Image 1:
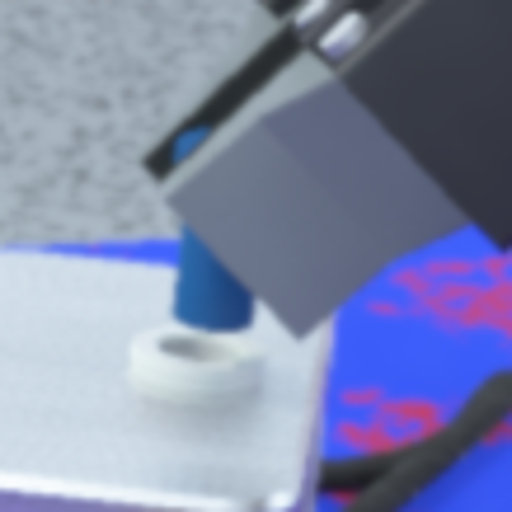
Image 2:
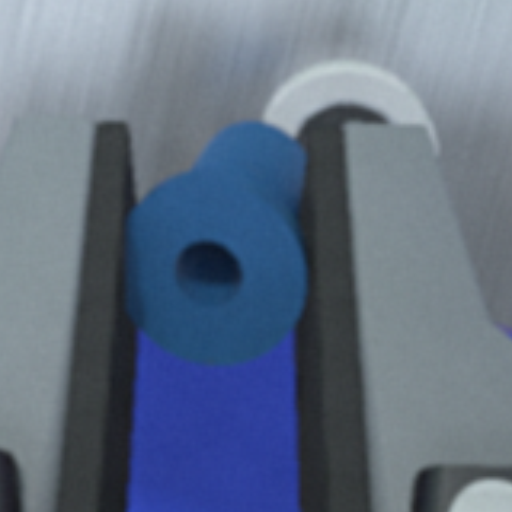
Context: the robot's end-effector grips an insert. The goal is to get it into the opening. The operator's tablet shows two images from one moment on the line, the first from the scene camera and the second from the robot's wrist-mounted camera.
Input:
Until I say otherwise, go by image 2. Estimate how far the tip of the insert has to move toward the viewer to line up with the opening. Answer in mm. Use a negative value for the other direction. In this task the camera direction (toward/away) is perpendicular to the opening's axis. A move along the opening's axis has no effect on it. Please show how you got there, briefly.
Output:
Image 2: tip at [254, 175], opening at [347, 158]
Image 1: tip at [212, 316], opening at [200, 347]
Let g be the gap along the axis, d the offset away from image 2's camera, and s the offset to the right in image 2
s ≈ -7.1 mm
In image 2 it looks 0.4 mm out along the axis: 0.3 g + 0.95 d + 0.13 s = 0.4
In image 1 it looks 3.2 mm out along the axis: 0.96 g + 0.06 d + 0.29 s = 3.2
Solving: g = 5.5 mm, d = -0.3 mm
Answer: -0.3
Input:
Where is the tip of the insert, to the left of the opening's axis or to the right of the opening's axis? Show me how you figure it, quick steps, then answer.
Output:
Tip at [254, 175], opening at [347, 158]
Gap along the axis ≈ 5.5 mm
Pushed straight in, it lands at [257, 153]
Its miss has a component of 90.3 px to the left
Scale that way ≈ 12.69 px/mm
Offset = 90.3 / 12.69 = 7.1 mm
Answer: left
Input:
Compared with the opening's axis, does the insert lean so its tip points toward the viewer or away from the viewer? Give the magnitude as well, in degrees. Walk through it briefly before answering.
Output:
Tip at [254, 175]
10 mm back along its center line: [231, 223]
If it were straight, that would be at [248, 222]
The difference has a component of 1.0 px away from the viewer
At about 14.66 px/mm, that's 1.0 / 14.66 = 0.1 mm
Its back end leans asin(0.1 / 10) = 1° that way, so its tip points toward the viewer
Answer: toward, 1°
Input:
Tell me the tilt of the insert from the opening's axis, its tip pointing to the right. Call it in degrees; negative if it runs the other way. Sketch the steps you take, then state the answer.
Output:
Tip at [254, 175]
10 mm back along its center line: [231, 223]
If it were straight, that would be at [248, 222]
The difference has a component of 16.7 px to the left
At about 15.25 px/mm, that's 16.7 / 15.25 = 1.1 mm
Its back end leans asin(1.1 / 10) = 6° that way, so its tip points to the right
Answer: +6
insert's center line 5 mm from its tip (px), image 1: [218, 271]
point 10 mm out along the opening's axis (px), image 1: [208, 254]
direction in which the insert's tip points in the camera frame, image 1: [-0.12, 0.92, 0.38]
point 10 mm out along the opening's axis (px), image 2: [354, 200]
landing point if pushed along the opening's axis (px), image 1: [207, 368]
